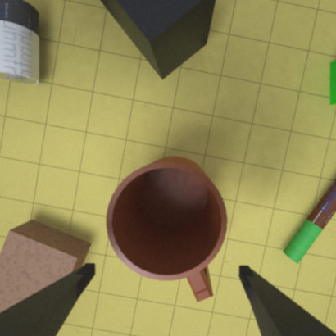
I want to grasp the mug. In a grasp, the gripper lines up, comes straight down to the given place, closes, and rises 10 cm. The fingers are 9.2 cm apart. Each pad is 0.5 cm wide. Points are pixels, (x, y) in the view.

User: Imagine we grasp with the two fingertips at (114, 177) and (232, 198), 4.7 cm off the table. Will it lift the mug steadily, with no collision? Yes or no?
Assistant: Yes
